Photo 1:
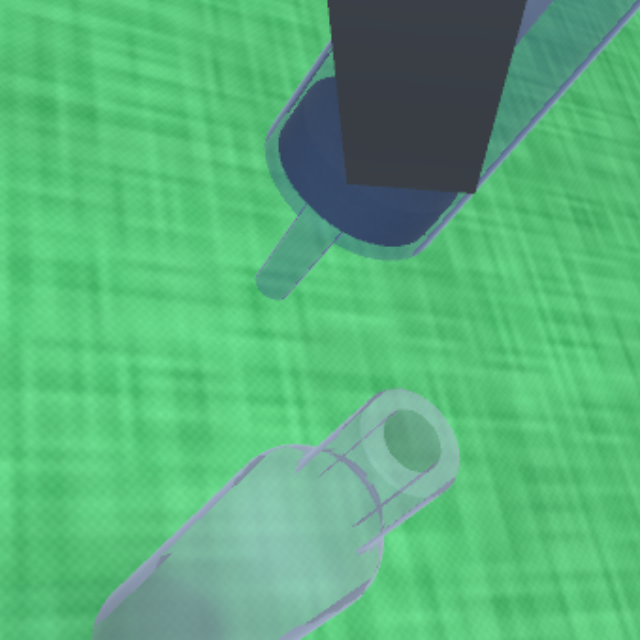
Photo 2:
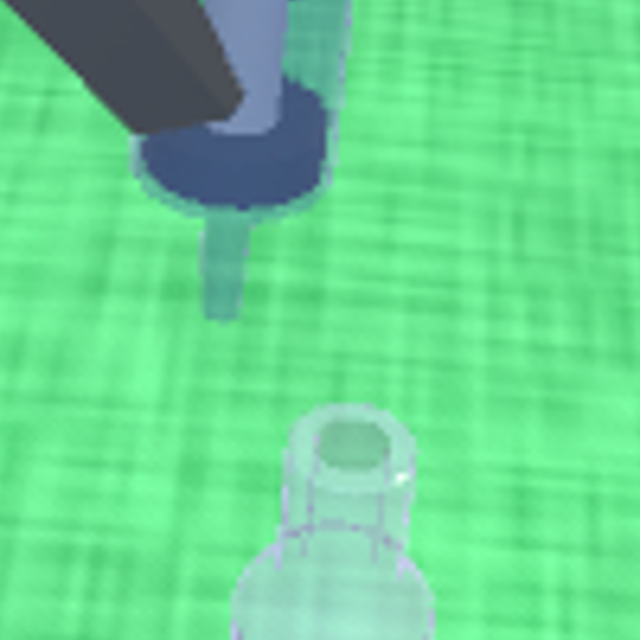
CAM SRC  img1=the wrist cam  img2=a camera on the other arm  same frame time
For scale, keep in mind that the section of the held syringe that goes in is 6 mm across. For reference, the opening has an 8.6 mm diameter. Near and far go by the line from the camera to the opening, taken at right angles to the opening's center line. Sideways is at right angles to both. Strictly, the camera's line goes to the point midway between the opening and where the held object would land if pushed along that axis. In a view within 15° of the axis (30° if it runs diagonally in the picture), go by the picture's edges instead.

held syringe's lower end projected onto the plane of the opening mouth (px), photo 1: (271,286)
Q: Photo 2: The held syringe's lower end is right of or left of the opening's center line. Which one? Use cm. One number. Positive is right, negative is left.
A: -1.6
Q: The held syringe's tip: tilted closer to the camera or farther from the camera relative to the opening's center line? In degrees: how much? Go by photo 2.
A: 4° closer
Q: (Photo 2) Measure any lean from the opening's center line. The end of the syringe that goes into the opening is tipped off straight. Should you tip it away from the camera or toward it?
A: away
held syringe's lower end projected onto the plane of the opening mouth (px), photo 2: (220,311)
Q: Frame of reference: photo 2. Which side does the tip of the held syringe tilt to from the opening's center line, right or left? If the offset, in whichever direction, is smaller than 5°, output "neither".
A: neither
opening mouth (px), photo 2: (352,444)
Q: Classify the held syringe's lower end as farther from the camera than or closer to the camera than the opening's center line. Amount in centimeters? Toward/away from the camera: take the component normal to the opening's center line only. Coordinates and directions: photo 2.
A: 2.1 cm farther
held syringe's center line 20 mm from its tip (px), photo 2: (232,170)
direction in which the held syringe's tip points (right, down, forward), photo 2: [-0.07, 0.70, 0.71]
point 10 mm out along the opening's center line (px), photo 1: (457,404)
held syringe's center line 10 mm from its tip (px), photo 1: (309,237)
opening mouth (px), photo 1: (412,440)
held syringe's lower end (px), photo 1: (272,284)
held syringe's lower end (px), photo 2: (220,309)
